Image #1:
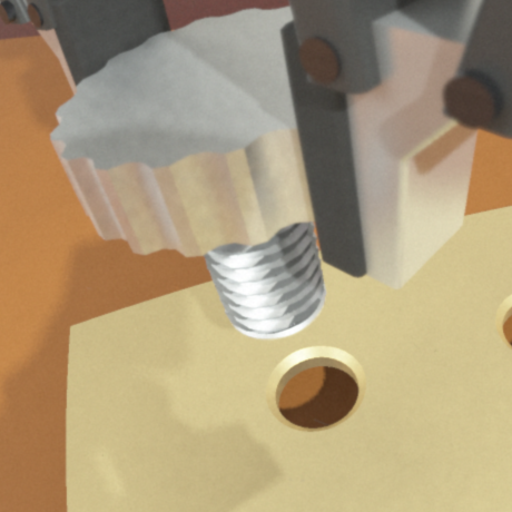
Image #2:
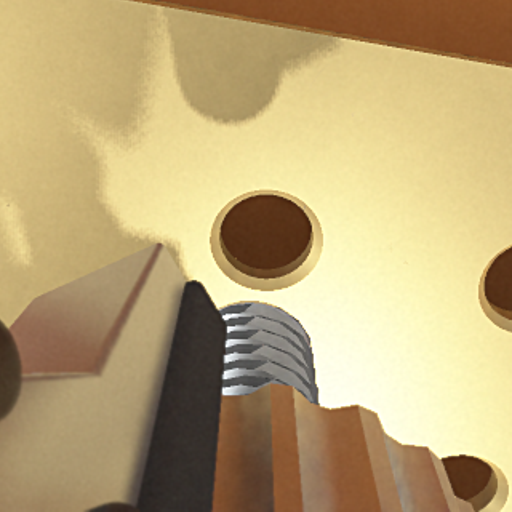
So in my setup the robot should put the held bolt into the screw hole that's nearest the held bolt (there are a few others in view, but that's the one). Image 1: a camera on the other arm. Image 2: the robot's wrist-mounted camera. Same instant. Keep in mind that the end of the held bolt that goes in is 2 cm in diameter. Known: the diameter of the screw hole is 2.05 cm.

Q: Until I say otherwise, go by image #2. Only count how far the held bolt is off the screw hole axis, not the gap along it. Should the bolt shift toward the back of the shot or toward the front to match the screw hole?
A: Toward the front

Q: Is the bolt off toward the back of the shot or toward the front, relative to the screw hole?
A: Toward the back

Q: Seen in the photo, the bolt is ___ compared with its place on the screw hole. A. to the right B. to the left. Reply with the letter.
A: B
